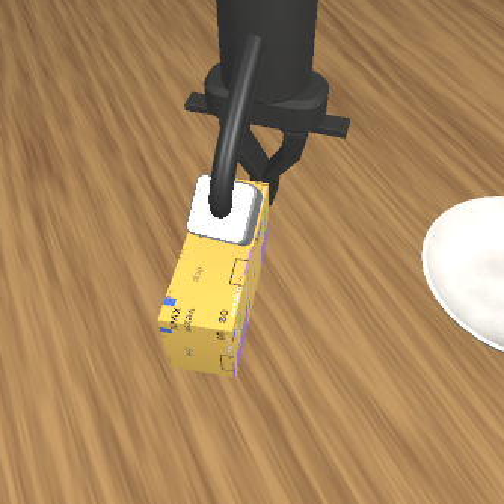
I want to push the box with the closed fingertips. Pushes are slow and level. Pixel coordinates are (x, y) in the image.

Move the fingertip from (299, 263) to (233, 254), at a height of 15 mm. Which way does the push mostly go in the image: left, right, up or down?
left

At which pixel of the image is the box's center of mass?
(221, 272)

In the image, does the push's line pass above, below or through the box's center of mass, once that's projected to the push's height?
Above it

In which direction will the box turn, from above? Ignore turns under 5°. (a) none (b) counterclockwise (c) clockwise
b
